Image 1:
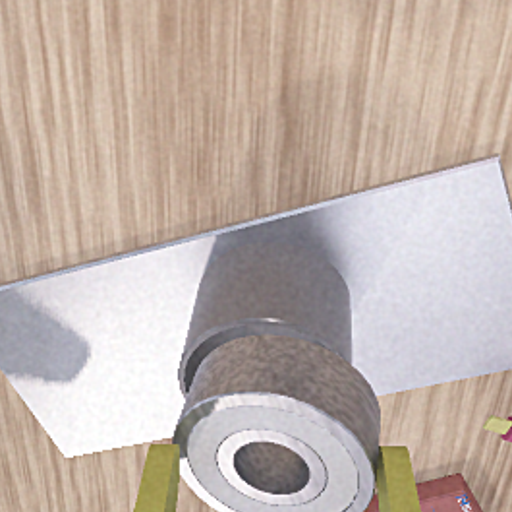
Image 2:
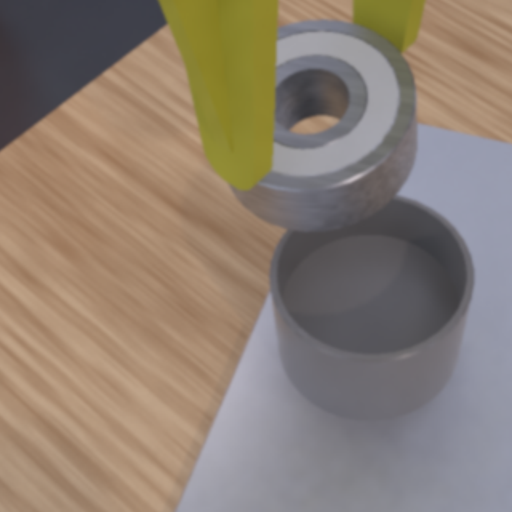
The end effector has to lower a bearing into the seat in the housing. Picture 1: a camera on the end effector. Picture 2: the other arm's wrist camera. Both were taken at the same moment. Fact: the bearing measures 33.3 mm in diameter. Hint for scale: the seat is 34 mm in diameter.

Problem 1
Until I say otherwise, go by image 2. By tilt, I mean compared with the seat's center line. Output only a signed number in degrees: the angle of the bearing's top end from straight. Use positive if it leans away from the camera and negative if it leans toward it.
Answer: -6

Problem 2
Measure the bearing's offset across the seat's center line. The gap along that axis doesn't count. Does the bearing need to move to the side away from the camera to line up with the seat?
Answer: No

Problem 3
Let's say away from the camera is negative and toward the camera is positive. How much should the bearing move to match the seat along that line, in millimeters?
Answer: +13.6 mm

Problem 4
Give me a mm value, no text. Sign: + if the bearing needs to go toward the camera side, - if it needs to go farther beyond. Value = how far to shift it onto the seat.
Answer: 13.6

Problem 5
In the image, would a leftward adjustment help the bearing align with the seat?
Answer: No

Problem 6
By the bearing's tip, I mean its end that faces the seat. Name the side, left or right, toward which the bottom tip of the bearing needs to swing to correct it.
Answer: left

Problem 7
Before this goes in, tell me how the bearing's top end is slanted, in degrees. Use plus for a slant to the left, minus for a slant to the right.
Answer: +5°
